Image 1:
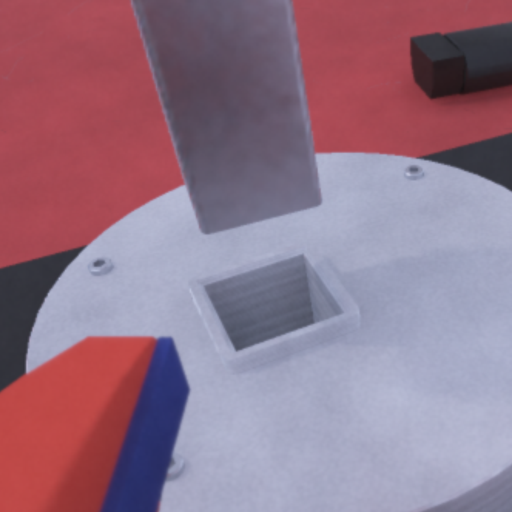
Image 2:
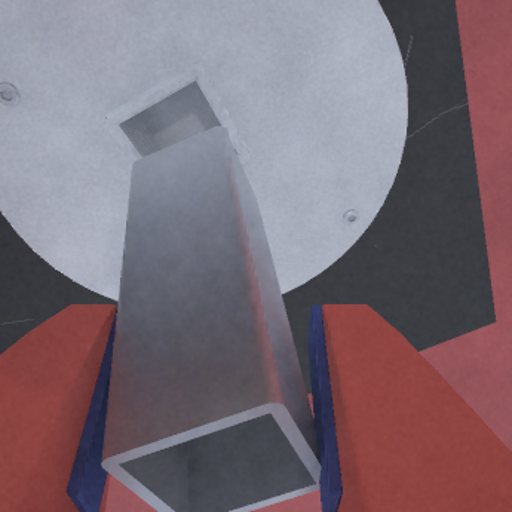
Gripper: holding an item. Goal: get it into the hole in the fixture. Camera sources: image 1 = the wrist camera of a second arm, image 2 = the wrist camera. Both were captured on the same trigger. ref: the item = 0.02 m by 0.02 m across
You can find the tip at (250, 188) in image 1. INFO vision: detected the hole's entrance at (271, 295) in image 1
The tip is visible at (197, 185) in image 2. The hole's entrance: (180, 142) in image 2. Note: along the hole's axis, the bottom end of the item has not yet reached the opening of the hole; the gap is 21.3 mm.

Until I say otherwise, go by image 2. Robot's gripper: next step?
Turn the item 5° counterclockwise, as seen from its tail end. Move the item 2.7 mm left. Then guide it straight in.
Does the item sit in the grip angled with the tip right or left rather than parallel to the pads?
Left
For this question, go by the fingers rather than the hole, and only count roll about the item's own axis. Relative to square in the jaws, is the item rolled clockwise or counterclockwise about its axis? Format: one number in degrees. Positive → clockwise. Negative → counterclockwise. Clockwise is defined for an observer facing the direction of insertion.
-20
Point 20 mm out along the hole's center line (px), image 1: (252, 204)
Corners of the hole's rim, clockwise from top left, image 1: (202, 282), (302, 249), (344, 309), (234, 348)
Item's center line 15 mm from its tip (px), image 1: (231, 106)
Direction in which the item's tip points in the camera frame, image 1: [0.04, 0.73, 0.69]
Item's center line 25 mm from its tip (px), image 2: (204, 259)
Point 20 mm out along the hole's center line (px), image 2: (184, 185)
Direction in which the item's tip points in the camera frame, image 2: [-0.14, -0.66, 0.74]
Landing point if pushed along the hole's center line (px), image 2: (192, 139)
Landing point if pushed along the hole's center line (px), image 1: (270, 286)
